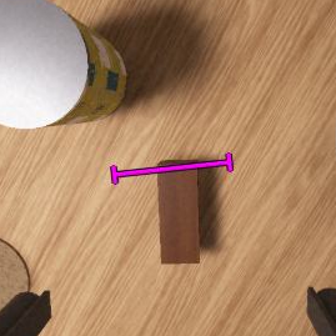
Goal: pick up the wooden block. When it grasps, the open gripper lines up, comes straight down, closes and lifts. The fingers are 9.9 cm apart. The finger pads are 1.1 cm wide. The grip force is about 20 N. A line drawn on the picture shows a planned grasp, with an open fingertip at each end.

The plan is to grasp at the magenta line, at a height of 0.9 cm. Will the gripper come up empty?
No.
